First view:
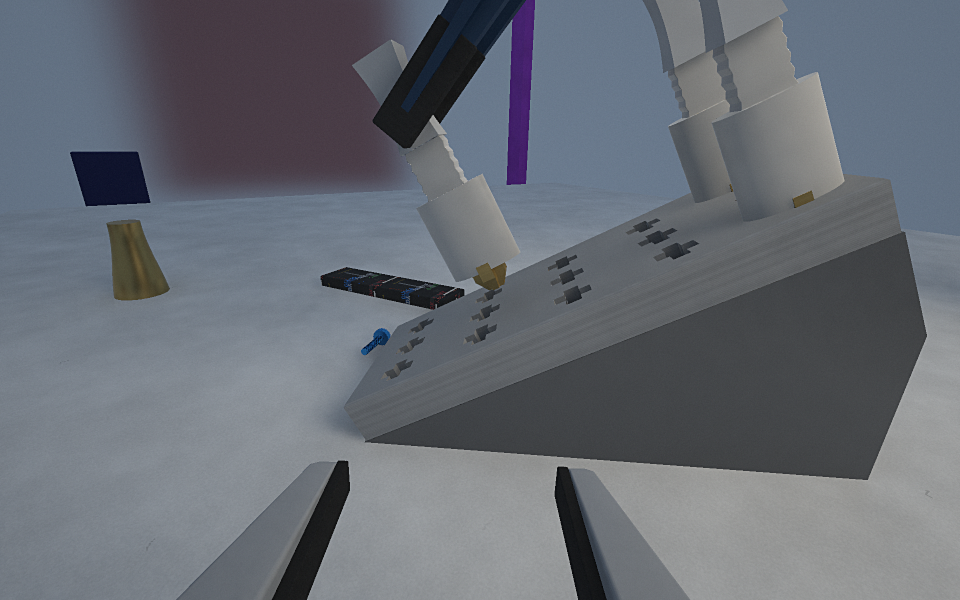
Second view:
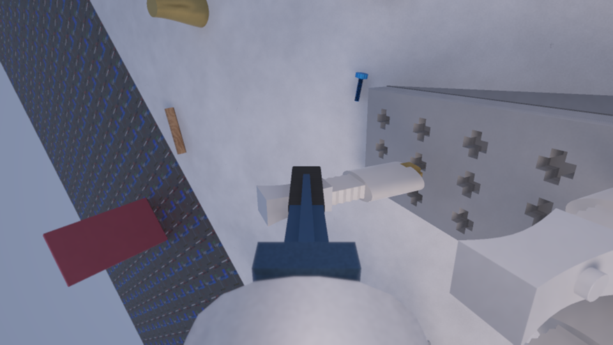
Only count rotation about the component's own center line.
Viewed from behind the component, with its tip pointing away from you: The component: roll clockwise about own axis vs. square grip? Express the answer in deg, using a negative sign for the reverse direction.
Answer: 0
